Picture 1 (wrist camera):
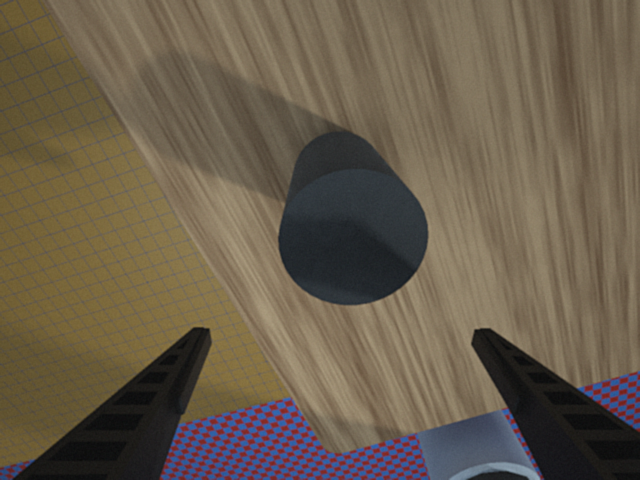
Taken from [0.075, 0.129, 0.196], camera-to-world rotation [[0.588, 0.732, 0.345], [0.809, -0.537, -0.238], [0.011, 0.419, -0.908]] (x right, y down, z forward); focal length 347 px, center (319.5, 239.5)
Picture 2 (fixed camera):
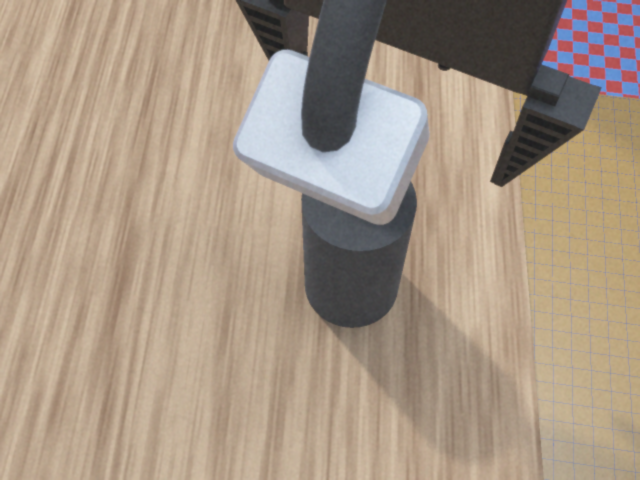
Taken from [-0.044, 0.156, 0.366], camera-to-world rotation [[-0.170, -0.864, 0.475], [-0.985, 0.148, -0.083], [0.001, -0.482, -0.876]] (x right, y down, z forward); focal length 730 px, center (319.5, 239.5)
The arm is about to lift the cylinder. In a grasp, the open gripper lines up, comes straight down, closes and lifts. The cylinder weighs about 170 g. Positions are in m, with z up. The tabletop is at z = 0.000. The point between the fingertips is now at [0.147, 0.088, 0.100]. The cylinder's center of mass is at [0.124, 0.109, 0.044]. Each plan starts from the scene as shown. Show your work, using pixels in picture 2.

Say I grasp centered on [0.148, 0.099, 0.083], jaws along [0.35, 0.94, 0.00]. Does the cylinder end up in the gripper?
Open fingertips: [273, 144] and [466, 175]
Their height above the table: 0.083 m
Way in: clear.
The fingers overlap it by 0.005 m from their tips.
They meet a corner or a slope.
That's too steep for friction to hold.
Answer: No

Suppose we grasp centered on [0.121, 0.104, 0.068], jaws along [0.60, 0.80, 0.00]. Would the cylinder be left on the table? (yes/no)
Open fingertips: [282, 189] and [460, 266]
Their height above the table: 0.068 m
Way in: clear.
The fingers overlap it by 0.020 m from their tips.
Width at the pads: 0.051 m
Once gripped, the pads press on it head-on.
Weight: about 170 g
Center of mass: [354, 246], 0.001 m horizontally from the middle of where it's gripped
The pads can hold that.
Answer: no

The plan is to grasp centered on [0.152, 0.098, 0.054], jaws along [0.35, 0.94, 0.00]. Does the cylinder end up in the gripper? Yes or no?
Open fingertips: [276, 173] and [455, 202]
Their height above the table: 0.054 m
Way in: clear.
The fingers overlap it by 0.034 m from their tips.
They only catch its edge, so the first finger pushes it aside.
Answer: No

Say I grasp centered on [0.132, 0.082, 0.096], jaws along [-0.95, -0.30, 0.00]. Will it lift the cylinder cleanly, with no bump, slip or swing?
Open fingertips: [365, 96] and [472, 248]
Their height above the table: 0.096 m
Way in: clear.
Between the pads: nothing. They close 0.008 m short of it.
Answer: No.

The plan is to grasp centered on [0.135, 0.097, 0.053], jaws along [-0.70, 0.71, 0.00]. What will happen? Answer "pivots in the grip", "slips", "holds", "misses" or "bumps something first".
Open fingertips: [320, 283] and [422, 153]
Their height above the table: 0.053 m
Way in: clear.
The fingers overlap it by 0.035 m from their tips.
Width at the pads: 0.051 m
Once gripped, the pads press on it head-on.
Weight: about 170 g
Center of mass: [354, 246], 0.001 m horizontally from the middle of where it's gripped
The pads can hold that.
Answer: holds

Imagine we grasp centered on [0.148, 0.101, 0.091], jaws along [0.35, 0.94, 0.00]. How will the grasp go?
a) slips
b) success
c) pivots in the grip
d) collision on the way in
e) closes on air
Open fingertips: [267, 135] and [464, 167]
Their height above the table: 0.091 m
Way in: clear.
Between the pads: nothing. They close 0.002 m short of it.
Answer: e
